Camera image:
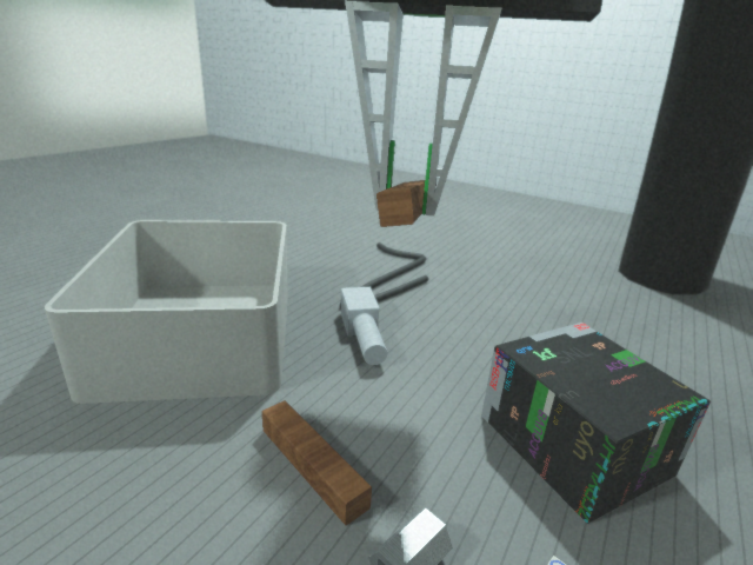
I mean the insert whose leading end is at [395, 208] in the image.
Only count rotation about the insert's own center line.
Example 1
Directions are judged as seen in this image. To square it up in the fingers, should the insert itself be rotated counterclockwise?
no
